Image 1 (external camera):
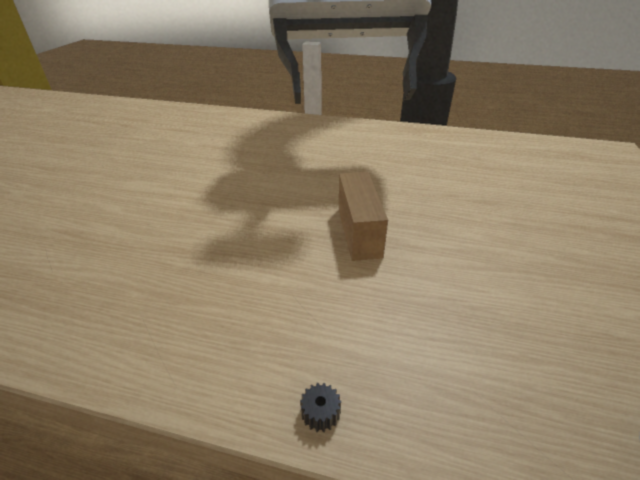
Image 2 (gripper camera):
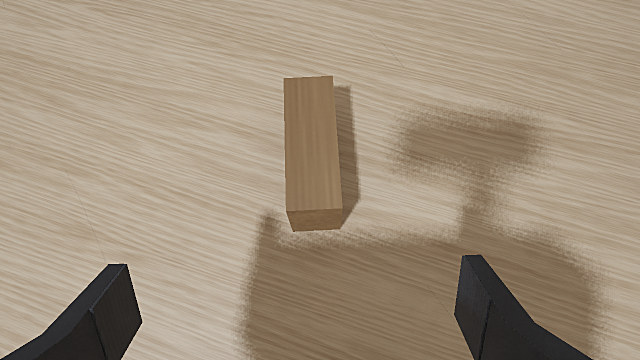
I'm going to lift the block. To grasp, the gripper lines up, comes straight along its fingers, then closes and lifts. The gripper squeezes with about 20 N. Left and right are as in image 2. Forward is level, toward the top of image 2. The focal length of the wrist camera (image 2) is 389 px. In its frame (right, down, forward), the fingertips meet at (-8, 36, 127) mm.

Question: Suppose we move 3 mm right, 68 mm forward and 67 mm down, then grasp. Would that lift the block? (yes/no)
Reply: yes

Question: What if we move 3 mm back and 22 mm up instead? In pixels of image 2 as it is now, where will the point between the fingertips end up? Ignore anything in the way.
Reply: (289, 292)

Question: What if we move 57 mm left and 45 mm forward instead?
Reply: (146, 164)
